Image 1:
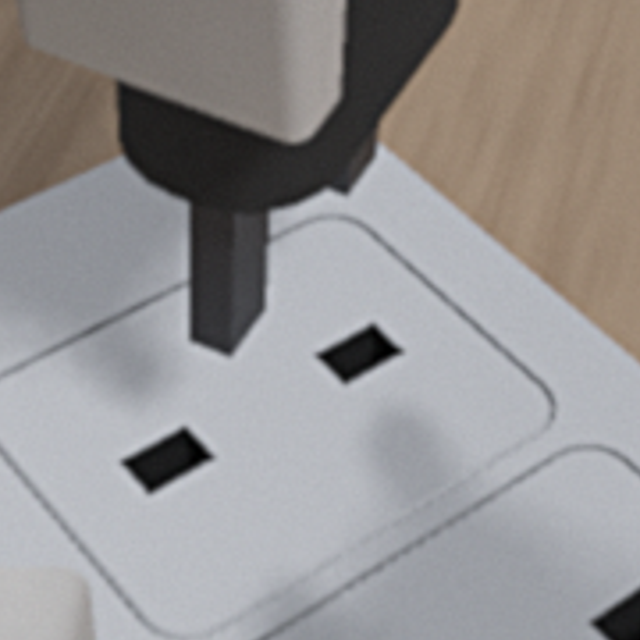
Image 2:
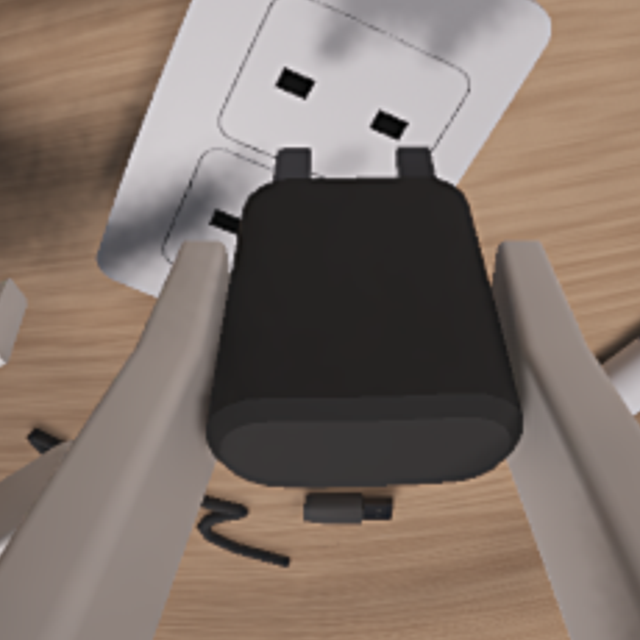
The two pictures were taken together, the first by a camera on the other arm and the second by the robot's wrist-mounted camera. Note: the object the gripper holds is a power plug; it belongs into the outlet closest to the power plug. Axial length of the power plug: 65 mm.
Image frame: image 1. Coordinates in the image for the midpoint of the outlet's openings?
[266, 405]
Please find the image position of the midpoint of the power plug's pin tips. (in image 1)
[287, 248]
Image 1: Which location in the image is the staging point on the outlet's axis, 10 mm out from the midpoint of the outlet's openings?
[265, 331]
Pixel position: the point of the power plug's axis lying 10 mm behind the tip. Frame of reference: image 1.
[291, 162]
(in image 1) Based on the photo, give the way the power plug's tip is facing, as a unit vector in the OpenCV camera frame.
[-0.09, 0.70, 0.71]
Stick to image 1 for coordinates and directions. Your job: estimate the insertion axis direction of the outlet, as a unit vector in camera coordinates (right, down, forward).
[-0.05, 0.71, 0.70]
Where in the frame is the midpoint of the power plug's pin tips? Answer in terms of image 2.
[353, 154]
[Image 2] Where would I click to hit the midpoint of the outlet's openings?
[342, 104]
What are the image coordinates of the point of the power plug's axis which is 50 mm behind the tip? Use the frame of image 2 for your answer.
[361, 358]
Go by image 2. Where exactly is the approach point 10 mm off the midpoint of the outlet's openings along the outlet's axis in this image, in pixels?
[342, 126]
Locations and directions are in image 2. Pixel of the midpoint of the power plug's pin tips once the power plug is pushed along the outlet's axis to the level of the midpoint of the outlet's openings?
[352, 110]
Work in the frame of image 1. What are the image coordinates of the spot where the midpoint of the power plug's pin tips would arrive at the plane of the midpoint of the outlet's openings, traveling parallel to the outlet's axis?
[288, 395]
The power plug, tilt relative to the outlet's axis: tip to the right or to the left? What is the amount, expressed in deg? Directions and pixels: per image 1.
left, 2°
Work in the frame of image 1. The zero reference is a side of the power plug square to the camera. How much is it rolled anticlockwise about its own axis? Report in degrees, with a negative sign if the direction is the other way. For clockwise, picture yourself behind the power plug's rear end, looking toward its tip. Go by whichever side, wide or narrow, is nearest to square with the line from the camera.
-25
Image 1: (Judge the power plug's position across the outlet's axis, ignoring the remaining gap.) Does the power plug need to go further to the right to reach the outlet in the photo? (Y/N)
N
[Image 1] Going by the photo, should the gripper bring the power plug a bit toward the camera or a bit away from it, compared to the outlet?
A bit toward the camera, 1 mm.
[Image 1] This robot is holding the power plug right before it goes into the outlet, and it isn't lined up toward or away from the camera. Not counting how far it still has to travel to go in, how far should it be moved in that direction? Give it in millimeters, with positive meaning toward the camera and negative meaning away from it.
+1 mm
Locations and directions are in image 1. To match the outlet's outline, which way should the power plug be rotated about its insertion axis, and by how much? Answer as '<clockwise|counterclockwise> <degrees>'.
clockwise 27
